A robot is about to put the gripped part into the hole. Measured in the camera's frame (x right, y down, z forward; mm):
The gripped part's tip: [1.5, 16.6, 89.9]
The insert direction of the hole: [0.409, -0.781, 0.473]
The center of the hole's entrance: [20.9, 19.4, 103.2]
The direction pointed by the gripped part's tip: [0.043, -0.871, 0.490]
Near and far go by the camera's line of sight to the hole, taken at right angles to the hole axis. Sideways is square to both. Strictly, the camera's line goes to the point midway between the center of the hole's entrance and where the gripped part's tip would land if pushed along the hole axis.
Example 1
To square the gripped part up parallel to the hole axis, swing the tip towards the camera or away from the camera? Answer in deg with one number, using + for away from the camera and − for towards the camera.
1

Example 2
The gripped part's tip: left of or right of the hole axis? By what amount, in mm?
left, 16.4 mm

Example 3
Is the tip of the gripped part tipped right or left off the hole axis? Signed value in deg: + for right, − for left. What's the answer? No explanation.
-22

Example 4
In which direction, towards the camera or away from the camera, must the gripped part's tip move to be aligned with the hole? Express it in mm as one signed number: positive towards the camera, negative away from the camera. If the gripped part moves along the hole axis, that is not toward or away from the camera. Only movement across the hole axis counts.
-12.1
